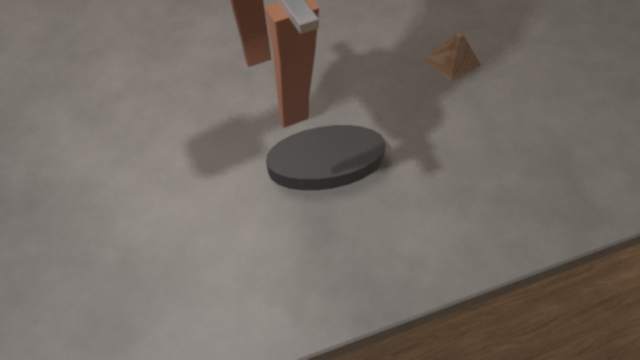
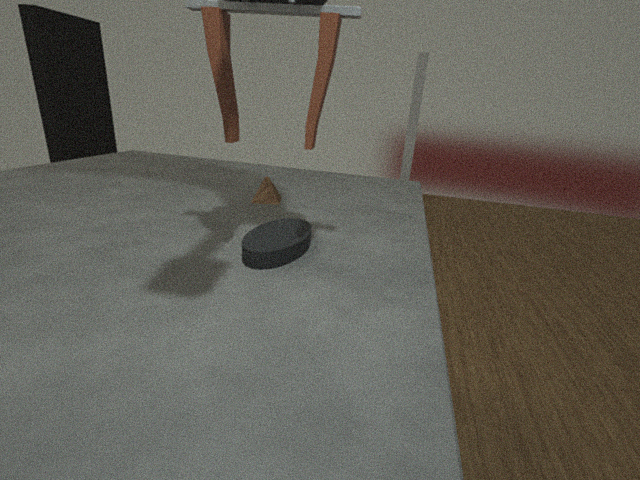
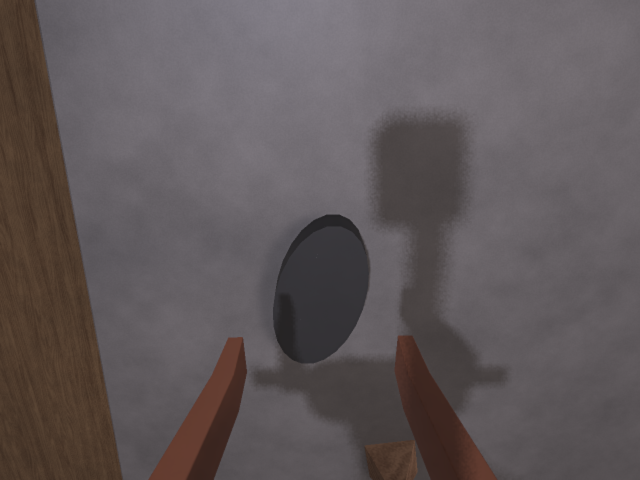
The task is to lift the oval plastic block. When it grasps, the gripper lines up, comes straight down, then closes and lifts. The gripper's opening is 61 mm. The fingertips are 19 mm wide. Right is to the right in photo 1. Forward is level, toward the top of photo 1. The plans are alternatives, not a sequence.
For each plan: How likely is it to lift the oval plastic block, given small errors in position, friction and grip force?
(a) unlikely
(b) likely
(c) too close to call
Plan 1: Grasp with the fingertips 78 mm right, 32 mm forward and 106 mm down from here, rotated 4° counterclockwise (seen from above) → c
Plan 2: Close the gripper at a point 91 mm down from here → a
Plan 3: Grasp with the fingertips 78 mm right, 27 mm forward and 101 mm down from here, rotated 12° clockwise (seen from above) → b
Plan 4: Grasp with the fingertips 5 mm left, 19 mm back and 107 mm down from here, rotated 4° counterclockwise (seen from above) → a
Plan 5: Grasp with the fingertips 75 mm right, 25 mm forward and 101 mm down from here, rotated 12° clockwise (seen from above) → b
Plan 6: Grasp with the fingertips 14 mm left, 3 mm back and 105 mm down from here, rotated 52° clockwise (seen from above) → a
